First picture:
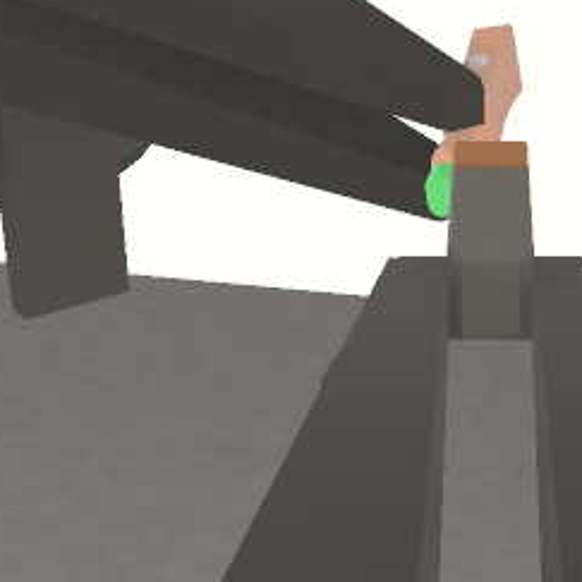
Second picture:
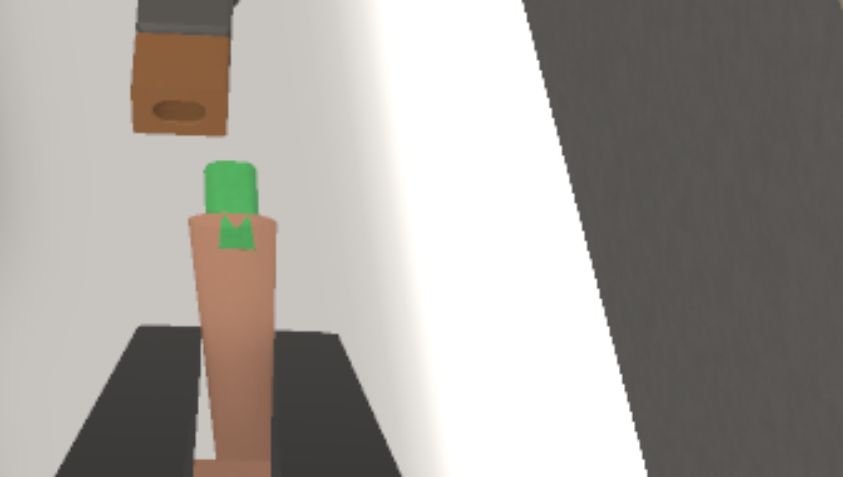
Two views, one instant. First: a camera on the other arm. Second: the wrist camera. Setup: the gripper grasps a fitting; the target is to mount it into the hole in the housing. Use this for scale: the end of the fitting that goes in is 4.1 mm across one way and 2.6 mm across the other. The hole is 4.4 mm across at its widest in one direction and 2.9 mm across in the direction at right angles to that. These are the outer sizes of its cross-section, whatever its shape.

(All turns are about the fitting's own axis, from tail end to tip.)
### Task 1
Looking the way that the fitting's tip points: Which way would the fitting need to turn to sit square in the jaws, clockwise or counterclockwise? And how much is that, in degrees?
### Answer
Counterclockwise, 10 degrees
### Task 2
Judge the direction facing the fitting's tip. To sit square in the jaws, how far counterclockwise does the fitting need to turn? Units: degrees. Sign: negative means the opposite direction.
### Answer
-10
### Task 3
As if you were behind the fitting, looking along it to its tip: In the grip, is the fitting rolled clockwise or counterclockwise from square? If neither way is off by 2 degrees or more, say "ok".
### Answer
Clockwise
